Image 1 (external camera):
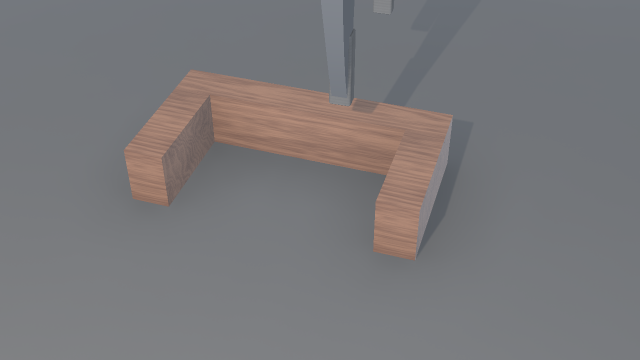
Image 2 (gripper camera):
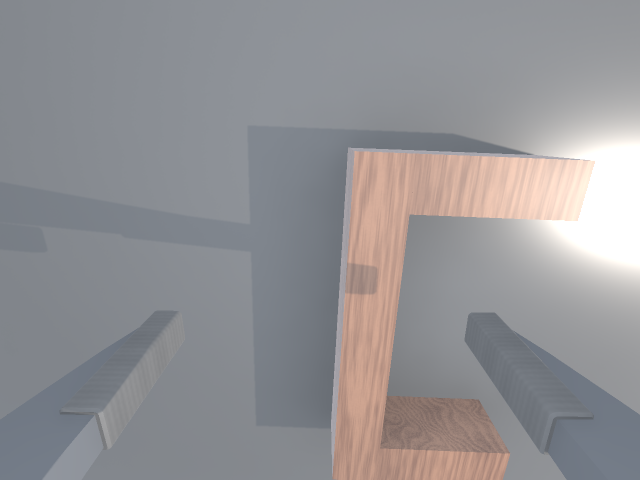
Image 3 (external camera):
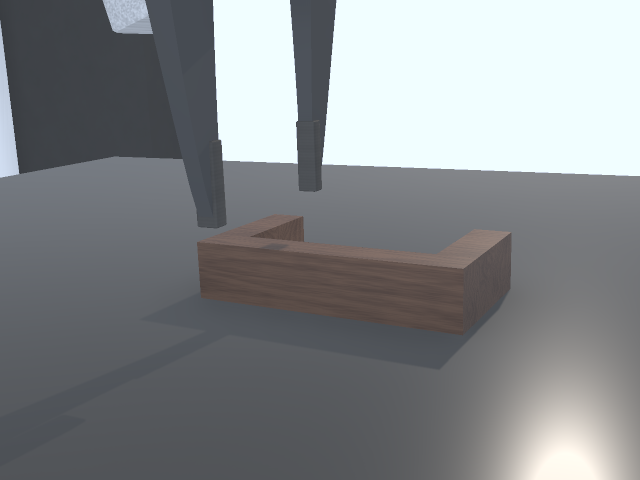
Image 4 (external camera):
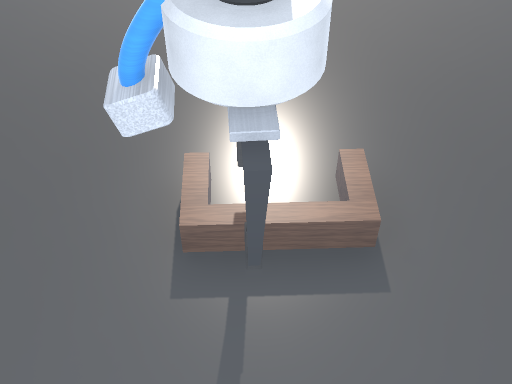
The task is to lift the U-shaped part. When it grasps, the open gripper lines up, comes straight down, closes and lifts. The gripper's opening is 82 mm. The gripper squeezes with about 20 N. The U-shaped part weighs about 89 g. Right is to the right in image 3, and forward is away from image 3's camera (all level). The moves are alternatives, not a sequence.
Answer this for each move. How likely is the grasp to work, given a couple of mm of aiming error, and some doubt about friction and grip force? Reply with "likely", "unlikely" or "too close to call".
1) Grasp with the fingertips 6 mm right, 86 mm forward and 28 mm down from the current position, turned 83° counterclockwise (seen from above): likely
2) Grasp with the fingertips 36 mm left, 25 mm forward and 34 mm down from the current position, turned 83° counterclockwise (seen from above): unlikely
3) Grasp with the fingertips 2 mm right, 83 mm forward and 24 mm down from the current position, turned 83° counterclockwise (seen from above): too close to call
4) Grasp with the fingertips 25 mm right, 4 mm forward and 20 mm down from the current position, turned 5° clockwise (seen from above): unlikely
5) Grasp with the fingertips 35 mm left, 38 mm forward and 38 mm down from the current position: unlikely
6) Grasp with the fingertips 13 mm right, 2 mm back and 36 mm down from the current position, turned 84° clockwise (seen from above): unlikely
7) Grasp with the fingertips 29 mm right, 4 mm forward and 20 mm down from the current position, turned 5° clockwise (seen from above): unlikely
